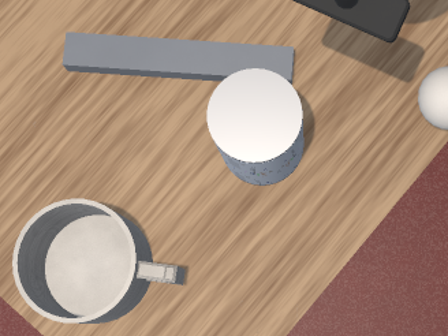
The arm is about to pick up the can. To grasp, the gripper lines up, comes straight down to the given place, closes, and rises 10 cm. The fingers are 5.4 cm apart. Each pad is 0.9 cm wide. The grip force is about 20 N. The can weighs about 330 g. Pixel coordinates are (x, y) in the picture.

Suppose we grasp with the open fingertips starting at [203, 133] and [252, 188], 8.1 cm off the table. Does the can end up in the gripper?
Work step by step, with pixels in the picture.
Way in: clear.
The fingers overlap it by 4.1 cm from their tips.
They only catch its edge, so the first finger pushes it aside.
Answer: No
